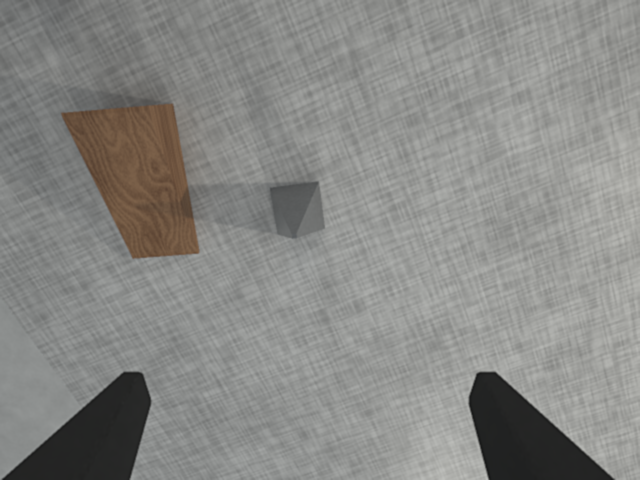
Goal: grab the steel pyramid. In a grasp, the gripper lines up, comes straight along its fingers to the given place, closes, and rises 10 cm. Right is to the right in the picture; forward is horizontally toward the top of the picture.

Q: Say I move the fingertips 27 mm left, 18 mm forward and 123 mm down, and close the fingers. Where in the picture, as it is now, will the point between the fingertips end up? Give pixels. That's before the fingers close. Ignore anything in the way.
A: (257, 201)

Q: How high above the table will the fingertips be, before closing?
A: 36 mm

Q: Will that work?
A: No.

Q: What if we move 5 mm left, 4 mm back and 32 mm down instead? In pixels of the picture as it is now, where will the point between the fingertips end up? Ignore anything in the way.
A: (295, 334)

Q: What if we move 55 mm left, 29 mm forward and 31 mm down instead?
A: (125, 239)
